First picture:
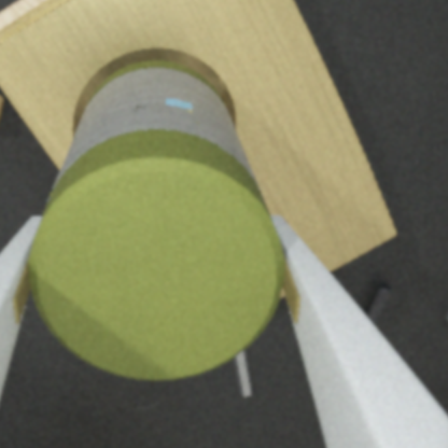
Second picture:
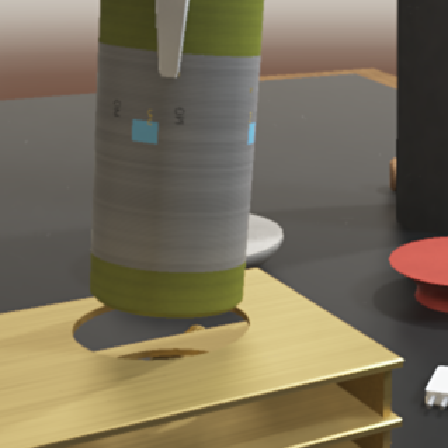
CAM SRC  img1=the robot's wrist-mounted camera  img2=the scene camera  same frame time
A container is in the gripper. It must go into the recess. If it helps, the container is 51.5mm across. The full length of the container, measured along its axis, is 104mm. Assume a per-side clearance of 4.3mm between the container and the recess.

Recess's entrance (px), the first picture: (155, 128)
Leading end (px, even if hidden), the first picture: (156, 132)
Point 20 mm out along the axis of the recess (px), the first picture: (160, 149)
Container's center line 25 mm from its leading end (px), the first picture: (156, 155)
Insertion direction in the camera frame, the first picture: [-0.08, -0.46, 0.89]
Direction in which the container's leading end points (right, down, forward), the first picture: [0.02, -0.38, 0.93]
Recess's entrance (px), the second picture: (161, 325)
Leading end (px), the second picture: (166, 298)
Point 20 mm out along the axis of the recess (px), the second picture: (158, 269)
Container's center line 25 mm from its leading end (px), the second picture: (170, 226)
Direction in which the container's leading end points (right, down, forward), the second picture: [-0.09, 0.96, 0.27]
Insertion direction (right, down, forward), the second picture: [0.00, 0.93, 0.36]
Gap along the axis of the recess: 10 mm
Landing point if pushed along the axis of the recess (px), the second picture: (168, 324)
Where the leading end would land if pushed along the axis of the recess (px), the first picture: (153, 122)
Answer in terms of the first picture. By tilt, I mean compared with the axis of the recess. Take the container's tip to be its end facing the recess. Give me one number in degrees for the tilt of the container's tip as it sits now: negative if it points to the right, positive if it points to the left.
-4.1°
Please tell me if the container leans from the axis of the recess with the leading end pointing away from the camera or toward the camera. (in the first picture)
Away
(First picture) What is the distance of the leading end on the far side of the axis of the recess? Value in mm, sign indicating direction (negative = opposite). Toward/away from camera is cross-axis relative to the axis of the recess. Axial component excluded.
-2
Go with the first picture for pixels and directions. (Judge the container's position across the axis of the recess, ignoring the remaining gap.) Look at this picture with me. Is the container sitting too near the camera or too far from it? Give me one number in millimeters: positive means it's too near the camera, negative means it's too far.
+2 mm
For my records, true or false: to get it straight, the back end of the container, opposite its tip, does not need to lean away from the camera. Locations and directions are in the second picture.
True
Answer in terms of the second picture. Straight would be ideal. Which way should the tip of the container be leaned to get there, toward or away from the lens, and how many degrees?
Away from the lens, 4.6°
